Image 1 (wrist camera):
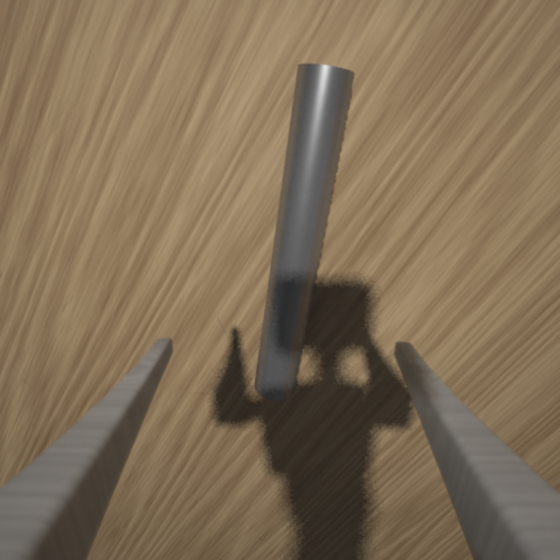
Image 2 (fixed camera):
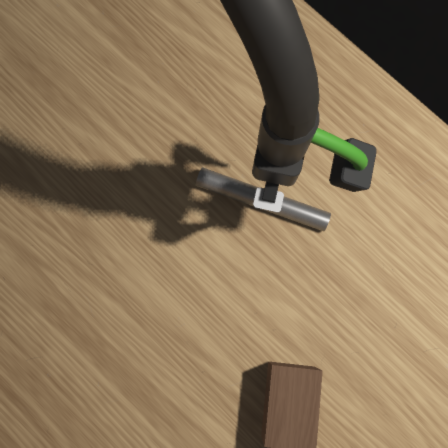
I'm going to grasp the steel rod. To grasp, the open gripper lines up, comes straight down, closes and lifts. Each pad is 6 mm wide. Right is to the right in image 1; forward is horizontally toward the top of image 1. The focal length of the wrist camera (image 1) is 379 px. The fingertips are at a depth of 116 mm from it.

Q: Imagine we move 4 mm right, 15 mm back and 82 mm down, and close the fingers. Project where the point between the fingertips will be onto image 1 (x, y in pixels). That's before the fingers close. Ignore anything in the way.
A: (291, 283)

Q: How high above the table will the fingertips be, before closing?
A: 23 mm

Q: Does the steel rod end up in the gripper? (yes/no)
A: no
